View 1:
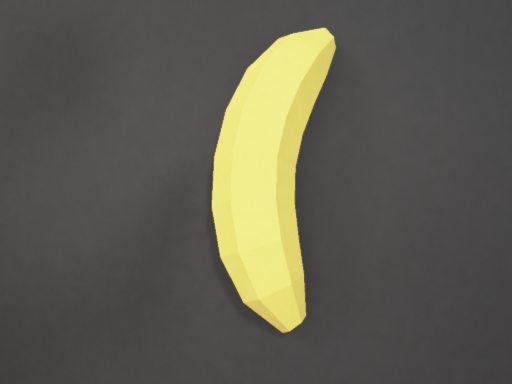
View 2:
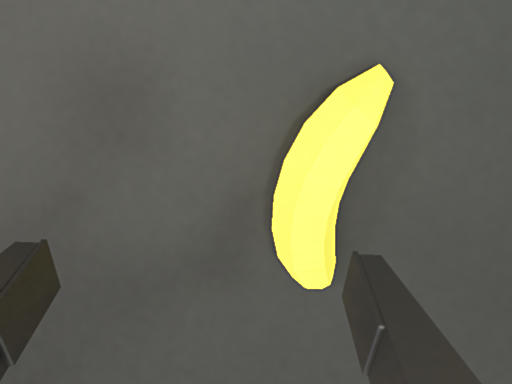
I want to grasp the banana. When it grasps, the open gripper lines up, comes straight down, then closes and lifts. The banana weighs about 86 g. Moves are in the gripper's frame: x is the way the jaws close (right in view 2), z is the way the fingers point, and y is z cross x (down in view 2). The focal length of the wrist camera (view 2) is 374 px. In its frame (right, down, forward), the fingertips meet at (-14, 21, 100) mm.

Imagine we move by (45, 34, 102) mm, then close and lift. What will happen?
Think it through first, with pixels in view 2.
Open fingertips: (236, 185) and (376, 191)
Their height above the table: 10 mm
Way in: clear.
The fingers overlap it by 21 mm from their tips.
Width at the pads: 37 mm
Once gripped, the pads press on it about 5° from head-on.
Weight: about 86 g
Center of mass: (317, 199), 6 mm horizontally from the middle of where it's gripped
The pads can hold that.
Answer: It's held firmly, and lifts cleanly.

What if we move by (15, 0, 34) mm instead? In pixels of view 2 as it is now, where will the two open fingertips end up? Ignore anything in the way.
(145, 197) and (369, 206)

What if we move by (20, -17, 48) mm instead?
(163, 135) and (381, 145)

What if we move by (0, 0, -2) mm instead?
(50, 267) and (346, 278)

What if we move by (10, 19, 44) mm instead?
(143, 224) and (340, 232)
